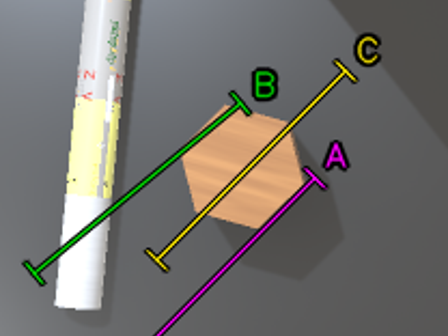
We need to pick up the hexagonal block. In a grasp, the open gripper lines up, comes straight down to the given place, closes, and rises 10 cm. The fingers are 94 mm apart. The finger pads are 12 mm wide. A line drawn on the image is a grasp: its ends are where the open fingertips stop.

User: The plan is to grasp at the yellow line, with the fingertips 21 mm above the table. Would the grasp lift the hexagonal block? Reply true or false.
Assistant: true
